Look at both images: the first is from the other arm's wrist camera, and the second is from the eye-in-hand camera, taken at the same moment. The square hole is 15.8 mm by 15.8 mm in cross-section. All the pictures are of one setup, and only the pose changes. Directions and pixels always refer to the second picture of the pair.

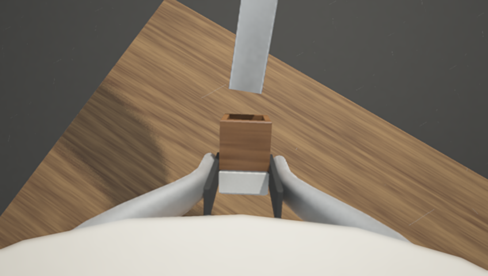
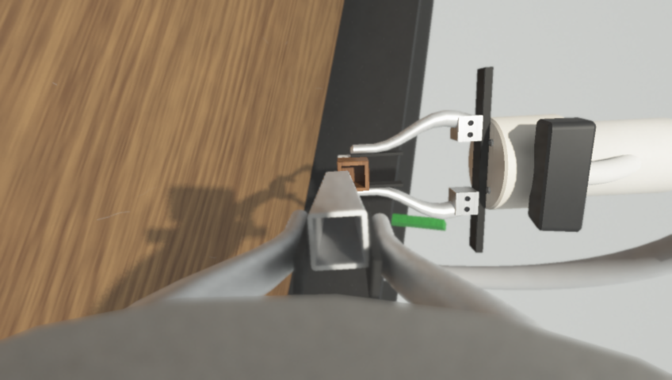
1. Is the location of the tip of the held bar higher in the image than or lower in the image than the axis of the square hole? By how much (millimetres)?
2 mm lower
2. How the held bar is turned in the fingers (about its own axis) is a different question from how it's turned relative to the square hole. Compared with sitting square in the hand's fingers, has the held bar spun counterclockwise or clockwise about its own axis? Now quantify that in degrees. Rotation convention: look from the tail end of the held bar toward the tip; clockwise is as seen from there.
6.3° counterclockwise
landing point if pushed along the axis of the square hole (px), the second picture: (338, 179)

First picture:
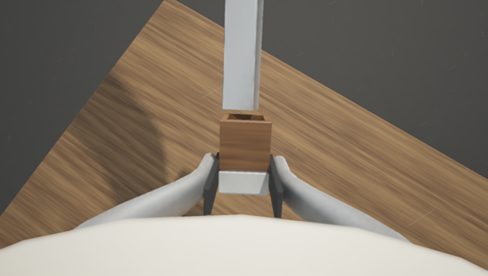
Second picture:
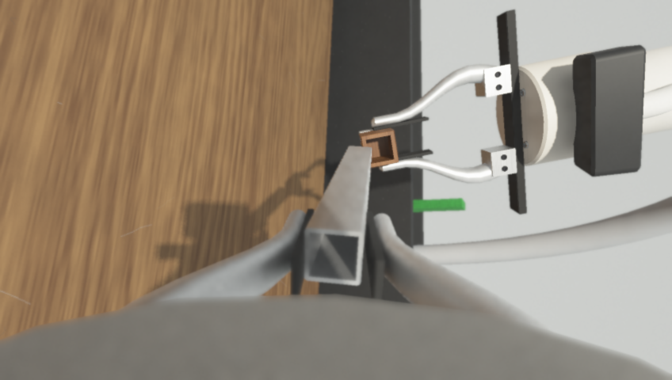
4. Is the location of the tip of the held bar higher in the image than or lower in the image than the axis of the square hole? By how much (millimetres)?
5 mm lower
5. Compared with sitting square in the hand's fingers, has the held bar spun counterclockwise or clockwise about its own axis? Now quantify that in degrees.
0.0°
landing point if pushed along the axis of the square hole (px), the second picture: (359, 157)
